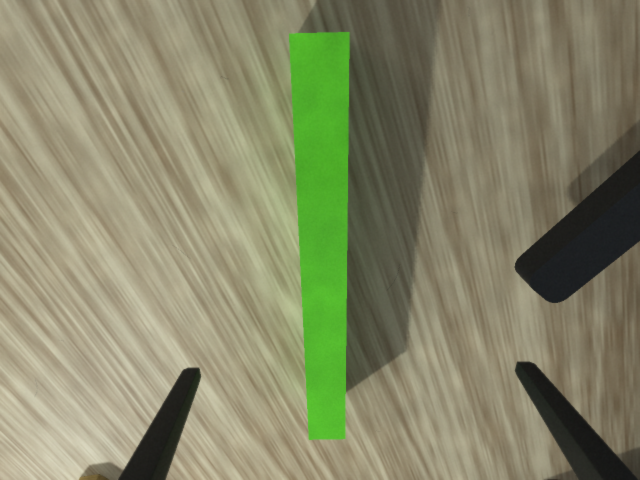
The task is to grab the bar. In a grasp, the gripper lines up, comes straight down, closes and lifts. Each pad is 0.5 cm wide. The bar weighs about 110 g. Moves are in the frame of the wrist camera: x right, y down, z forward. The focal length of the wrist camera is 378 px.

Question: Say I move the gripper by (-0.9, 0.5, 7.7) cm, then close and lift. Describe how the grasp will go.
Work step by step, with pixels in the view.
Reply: Open fingertips: (231, 329) and (420, 326)
Their height above the table: 1.8 cm
Way in: clear.
The fingers overlap it by 1.3 cm from their tips.
Width at the pads: 1.9 cm
Once gripped, the pads press on it head-on.
Weight: about 110 g
Center of mass: (323, 269), 3.2 cm horizontally from the middle of where it's gripped
The pads can hold that.
Answer: It's held firmly, and lifts cleanly.

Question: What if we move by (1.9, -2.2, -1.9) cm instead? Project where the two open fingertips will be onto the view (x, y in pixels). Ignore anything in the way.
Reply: (250, 314) and (629, 306)

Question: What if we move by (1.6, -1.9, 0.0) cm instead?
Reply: (251, 309) and (567, 303)
